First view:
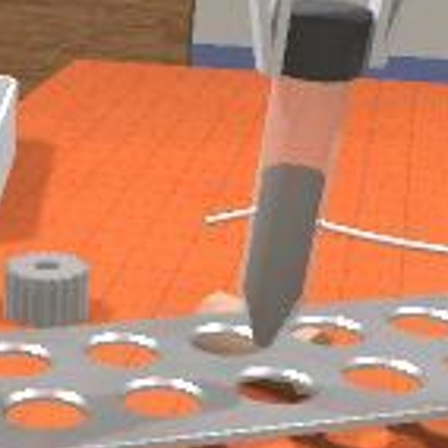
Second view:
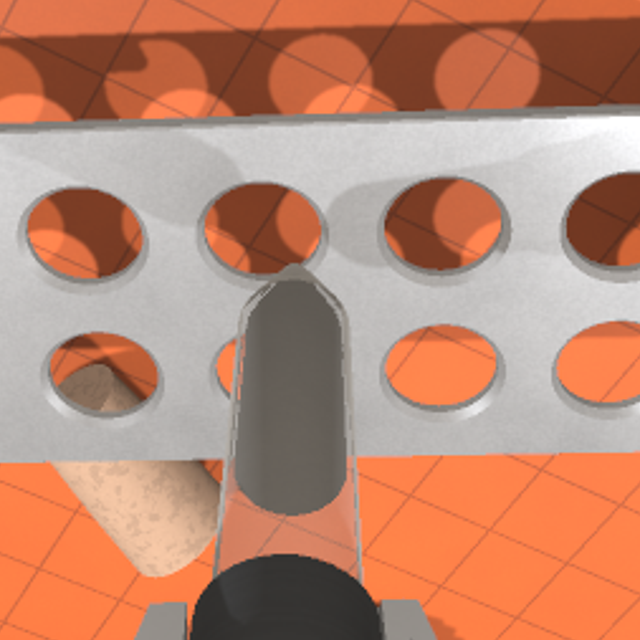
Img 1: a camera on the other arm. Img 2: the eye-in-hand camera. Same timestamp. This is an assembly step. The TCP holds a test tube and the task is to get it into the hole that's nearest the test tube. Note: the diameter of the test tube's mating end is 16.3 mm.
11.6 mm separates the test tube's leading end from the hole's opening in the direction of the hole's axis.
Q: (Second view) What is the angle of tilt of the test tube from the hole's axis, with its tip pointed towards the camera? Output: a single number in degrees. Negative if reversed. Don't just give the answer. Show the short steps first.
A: If it were straight, the test tube would be seen about 38° from end-on
It's seen about 31° from end-on
Its tail end leans 38 - 31 = 7° nearer to the camera, so its tip points further from the camera
Final answer: -7
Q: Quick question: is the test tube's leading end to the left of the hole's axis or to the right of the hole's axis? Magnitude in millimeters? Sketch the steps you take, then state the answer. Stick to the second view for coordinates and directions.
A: Tip at (295, 274), hole at (262, 237)
Gap along the axis ≈ 11.6 mm
Pushed straight in, it lands at (295, 230)
Its miss has a component of 33.3 px to the right
Scale that way ≈ 6.0 px/mm
Offset = 33.3 / 6.0 = 5.6 mm
Final answer: right, 5.6 mm
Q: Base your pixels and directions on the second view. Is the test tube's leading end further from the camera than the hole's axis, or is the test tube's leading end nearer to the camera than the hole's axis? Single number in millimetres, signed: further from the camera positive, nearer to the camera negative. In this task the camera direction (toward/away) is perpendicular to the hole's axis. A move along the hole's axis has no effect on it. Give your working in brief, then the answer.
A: The second view: tip at (295, 274), hole at (262, 237)
The first view: tip at (261, 346), hole at (274, 385)
Let g be the gap along the axis, d the offset away from the second view's camera, and s the offset to the right in the second view
s ≈ 5.5 mm
In the second view it looks 5.4 mm out along the axis: 0.59 g + 0.81 d - 0.02 s = 5.4
In the first view it looks 9.1 mm out along the axis: 0.91 g + 0.37 d - 0.17 s = 9.1
Solving: g = 11.7 mm, d = -1.7 mm
Final answer: -1.7
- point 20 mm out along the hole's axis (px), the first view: (285, 311)
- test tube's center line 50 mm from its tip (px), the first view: (298, 150)
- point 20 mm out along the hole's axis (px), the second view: (257, 316)
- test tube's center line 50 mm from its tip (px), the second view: (289, 503)
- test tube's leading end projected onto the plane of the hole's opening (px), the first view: (255, 389)
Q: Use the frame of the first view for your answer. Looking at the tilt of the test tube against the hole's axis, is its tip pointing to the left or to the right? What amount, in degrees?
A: left, 3 deg
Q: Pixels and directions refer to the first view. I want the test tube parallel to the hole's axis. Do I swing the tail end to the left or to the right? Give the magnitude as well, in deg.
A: left, 3 deg
